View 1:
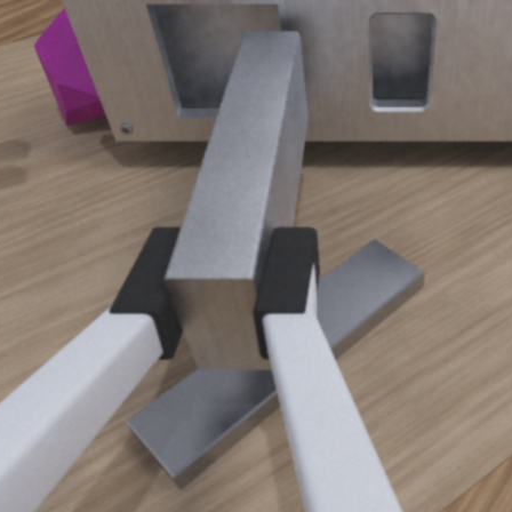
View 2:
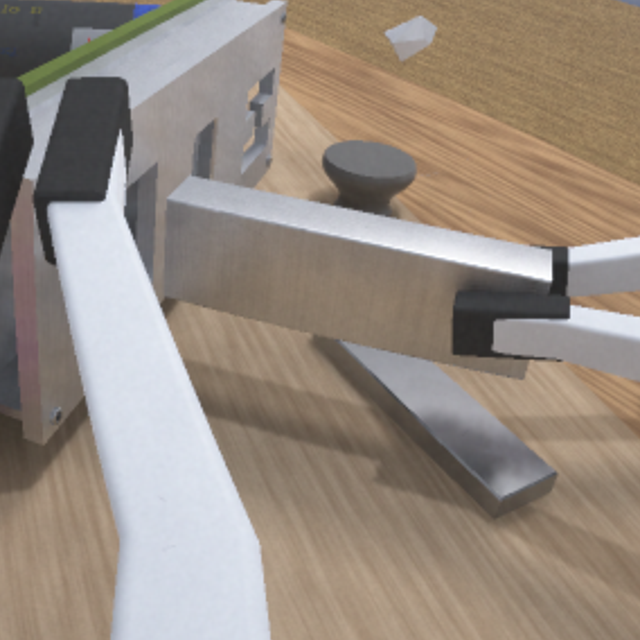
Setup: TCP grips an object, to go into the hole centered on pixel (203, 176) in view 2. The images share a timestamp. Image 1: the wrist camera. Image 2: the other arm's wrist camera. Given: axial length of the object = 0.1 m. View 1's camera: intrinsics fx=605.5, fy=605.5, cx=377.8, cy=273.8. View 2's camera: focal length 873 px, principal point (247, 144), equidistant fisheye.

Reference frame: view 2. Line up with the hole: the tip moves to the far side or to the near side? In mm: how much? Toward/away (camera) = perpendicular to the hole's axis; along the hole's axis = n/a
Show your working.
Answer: View 2: tip at (176, 236), hole at (203, 176)
View 1: tip at (277, 78), hole at (401, 65)
Let g be the gap along the axis, d the offset away from view 2's camera, and s the offset downward in view 2
s ≈ 19.1 mm
In view 2 it looks -3.6 mm out along the axis: 0.95 g + 0.3 d - 0.01 s = -3.6
In view 1 it looks -39.7 mm across the axis (right is positive): 0.85 d - 0.53 s = -39.7
Solving: g = 7.4 mm, d = -34.8 mm
Answer: 34.8 mm to the far side
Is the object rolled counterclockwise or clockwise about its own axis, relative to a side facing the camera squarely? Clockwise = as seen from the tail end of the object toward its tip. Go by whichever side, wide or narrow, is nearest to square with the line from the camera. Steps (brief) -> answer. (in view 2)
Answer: Across its tip, its midline runs from (174, 283) to (179, 186)
Square to the camera, that would run from (164, 290) to (189, 182)
So it's rolled about 30° counterclockwise
Answer: Counterclockwise
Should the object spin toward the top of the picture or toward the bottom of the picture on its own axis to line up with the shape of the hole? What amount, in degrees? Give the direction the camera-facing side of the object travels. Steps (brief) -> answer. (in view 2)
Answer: Across its tip, its midline runs from (174, 283) to (179, 186)
Matched to the hole, that would run from (174, 283) to (179, 186)
So it's rolled about 0°
Answer: 0°
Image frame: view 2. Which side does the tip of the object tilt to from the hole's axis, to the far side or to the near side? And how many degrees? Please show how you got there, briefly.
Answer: If it were straight, the object would be seen about 72° from end-on
It's seen about 71° from end-on
Its tail end leans 72 - 71 = 1° to the near side, so its tip points to the far side
Answer: 1° to the far side
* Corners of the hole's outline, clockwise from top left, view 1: (371, 15), (433, 15), (427, 108), (372, 108)
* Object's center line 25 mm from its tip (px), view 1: (267, 122)
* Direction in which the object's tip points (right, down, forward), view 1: [0.00, -0.74, 0.68]
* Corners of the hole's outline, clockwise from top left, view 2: (195, 138), (217, 119), (210, 210), (189, 234)
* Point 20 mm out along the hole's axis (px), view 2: (262, 189)
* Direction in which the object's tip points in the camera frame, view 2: [-0.95, -0.19, 0.27]
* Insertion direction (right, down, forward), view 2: [-0.95, -0.20, 0.26]
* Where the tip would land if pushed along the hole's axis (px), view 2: (152, 230)
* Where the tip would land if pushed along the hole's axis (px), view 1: (280, 66)
